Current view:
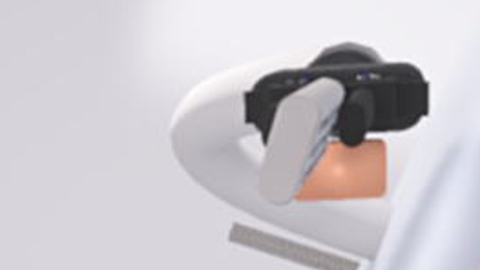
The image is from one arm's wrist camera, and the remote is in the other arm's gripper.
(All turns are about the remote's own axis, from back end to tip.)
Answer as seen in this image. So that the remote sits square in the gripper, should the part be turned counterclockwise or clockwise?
Counterclockwise
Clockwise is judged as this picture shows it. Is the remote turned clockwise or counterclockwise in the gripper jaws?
Clockwise
